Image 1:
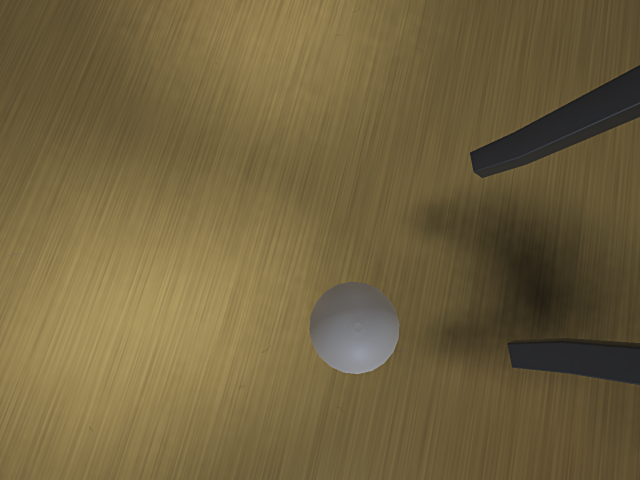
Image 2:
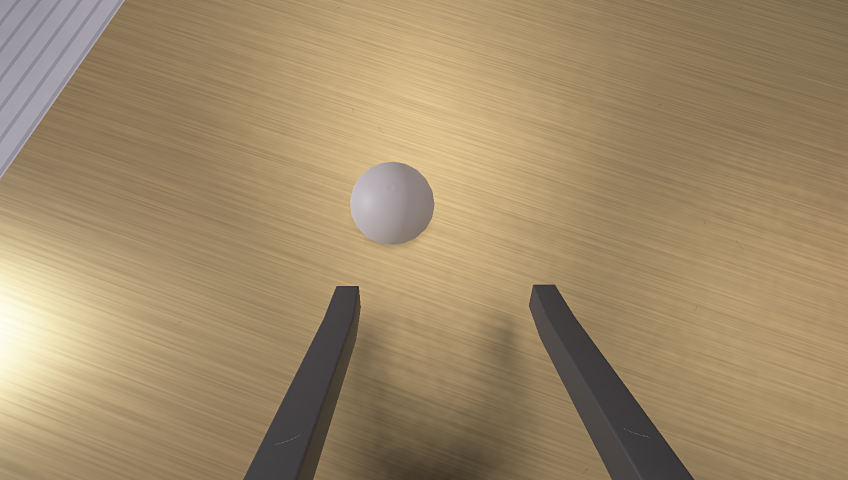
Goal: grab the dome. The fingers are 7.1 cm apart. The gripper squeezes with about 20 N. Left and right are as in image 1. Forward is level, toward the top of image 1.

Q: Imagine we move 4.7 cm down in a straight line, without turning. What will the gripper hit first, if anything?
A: The table
